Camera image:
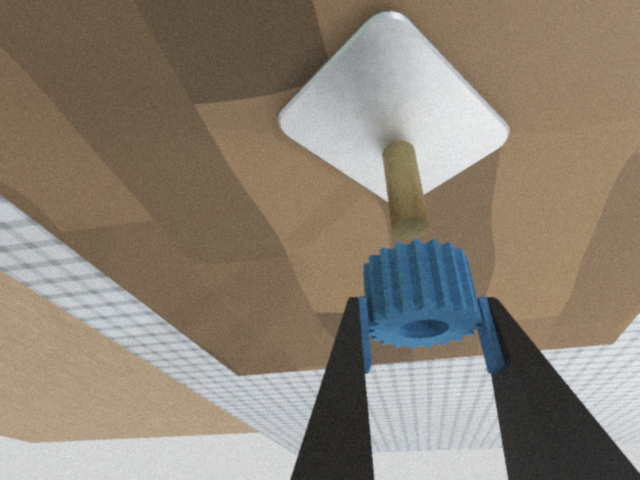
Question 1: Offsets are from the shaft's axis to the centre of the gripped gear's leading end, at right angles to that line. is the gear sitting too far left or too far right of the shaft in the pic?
too far left

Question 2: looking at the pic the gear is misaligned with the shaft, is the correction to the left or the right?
to the right

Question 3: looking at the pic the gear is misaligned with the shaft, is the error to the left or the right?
to the left

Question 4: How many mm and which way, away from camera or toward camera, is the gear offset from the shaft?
4 mm away from the camera.

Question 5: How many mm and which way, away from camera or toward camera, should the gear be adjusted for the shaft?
4 mm toward the camera.

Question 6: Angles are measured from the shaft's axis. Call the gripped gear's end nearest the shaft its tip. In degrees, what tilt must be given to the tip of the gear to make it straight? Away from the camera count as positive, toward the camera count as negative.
+2.0°
